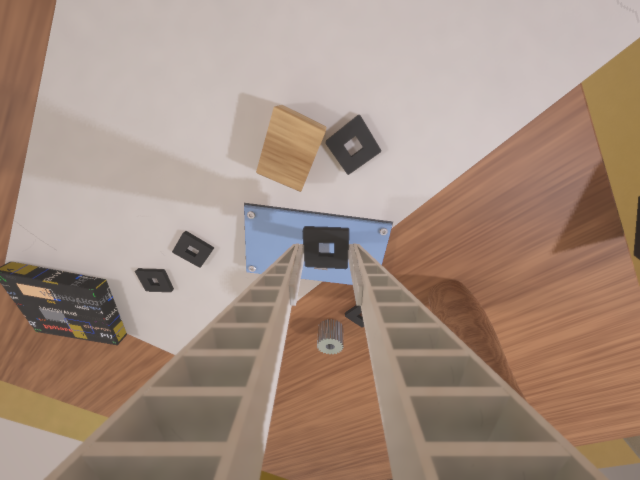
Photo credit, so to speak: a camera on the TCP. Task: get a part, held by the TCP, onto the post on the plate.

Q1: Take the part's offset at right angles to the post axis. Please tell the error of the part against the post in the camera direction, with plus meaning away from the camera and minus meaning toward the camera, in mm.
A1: -15.0 mm
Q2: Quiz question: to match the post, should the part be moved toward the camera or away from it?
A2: Away from it
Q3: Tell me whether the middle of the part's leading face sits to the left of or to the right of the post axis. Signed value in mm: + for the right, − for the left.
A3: 2.2
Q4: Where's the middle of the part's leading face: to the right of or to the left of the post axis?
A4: Right
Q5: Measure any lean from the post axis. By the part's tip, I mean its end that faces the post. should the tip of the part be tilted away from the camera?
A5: yes
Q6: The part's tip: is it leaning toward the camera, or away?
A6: toward
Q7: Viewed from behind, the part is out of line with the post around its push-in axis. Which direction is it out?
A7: Counterclockwise
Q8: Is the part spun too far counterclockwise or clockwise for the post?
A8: Counterclockwise
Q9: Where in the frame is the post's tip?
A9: [321, 265]
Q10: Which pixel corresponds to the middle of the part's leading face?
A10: [326, 246]
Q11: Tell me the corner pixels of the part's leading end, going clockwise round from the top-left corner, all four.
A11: [303, 225], [349, 227], [347, 265], [305, 262]
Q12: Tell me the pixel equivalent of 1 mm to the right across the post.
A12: 1.6
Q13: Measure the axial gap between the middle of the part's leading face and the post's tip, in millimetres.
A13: 3.1
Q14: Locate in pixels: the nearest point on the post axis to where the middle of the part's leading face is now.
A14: [321, 267]
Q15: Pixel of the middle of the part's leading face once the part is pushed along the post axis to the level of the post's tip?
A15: [326, 243]
